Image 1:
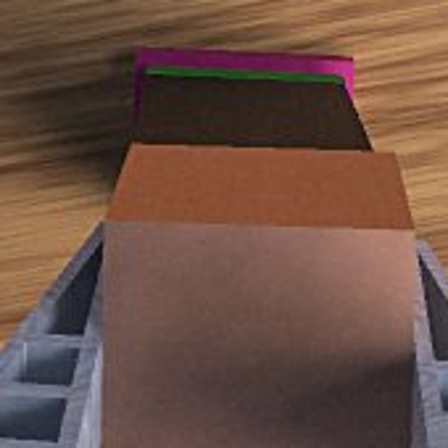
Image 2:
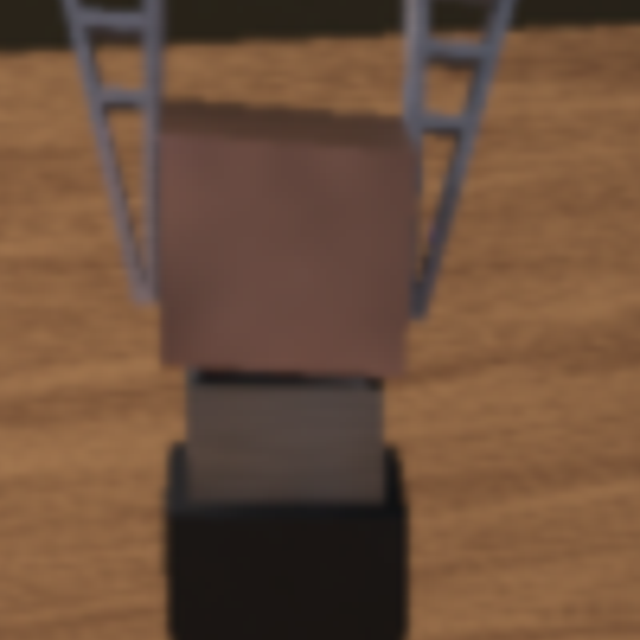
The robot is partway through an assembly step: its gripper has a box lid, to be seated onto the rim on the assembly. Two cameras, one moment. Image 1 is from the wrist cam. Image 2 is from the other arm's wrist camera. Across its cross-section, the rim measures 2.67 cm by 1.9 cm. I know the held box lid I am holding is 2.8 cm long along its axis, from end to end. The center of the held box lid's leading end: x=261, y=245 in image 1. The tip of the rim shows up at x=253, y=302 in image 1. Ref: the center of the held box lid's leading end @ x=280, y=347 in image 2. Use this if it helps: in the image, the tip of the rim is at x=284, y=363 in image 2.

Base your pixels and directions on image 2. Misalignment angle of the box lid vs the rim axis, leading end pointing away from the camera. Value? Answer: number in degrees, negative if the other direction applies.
-3

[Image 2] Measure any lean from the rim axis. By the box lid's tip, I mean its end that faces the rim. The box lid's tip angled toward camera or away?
toward

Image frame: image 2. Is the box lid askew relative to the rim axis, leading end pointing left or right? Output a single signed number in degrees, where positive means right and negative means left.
-2

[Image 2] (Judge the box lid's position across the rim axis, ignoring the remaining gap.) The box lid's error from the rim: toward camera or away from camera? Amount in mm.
Toward camera, 8.5 mm.

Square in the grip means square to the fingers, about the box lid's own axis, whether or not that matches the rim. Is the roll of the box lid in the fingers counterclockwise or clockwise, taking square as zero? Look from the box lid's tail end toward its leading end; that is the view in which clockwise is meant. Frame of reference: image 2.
Counterclockwise

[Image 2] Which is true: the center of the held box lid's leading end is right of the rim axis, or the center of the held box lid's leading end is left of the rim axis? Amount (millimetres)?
Left, 0.5 mm
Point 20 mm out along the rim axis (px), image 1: x=257, y=363
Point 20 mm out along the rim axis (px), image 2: x=281, y=217
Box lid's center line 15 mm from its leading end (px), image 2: x=283, y=232
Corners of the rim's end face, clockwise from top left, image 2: x=188, y=338, x=377, y=342, x=383, y=389, x=184, y=385
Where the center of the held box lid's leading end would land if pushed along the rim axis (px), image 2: x=280, y=384
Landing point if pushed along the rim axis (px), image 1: x=260, y=233
